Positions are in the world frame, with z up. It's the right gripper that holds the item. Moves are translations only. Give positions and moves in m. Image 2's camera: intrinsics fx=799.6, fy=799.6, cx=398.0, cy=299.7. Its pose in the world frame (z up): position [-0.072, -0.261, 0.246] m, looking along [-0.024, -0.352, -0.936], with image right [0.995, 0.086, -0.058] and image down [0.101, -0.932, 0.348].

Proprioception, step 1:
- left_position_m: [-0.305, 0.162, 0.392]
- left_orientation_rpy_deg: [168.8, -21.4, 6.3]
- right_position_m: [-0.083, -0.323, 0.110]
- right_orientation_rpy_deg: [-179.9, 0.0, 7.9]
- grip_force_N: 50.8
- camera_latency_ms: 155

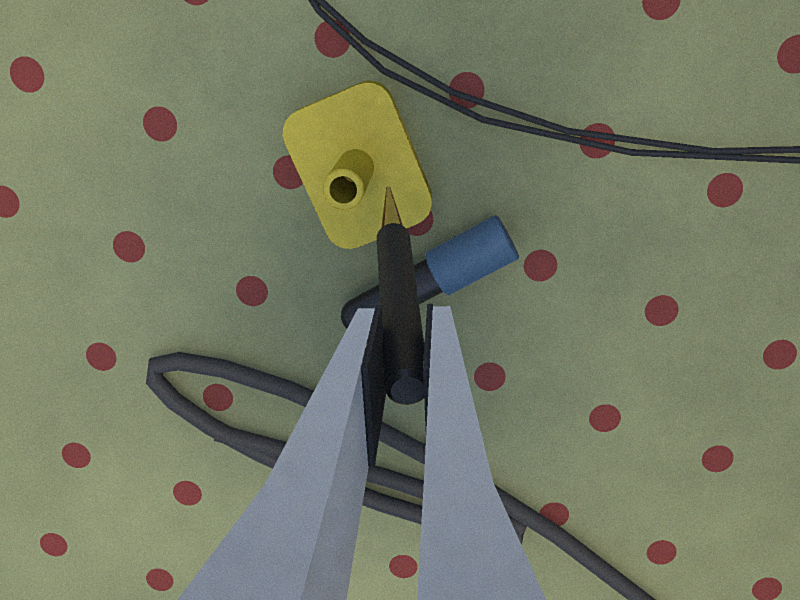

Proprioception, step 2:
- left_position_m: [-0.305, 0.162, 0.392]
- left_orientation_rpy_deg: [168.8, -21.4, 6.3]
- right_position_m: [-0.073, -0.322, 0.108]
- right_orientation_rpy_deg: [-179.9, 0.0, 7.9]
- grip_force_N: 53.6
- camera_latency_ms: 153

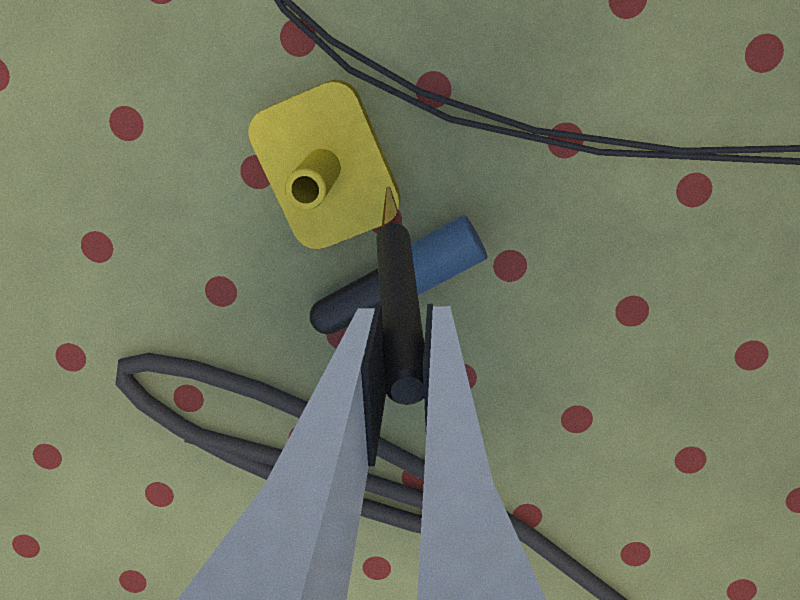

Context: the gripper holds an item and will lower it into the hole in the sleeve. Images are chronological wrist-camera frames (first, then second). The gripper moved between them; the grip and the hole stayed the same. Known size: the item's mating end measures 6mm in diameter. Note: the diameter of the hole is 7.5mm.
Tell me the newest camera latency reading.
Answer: 153 ms
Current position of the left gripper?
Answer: [-0.305, 0.162, 0.392]
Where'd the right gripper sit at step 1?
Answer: [-0.083, -0.323, 0.110]
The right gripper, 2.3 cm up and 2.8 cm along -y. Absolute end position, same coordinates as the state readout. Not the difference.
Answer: [-0.073, -0.350, 0.131]
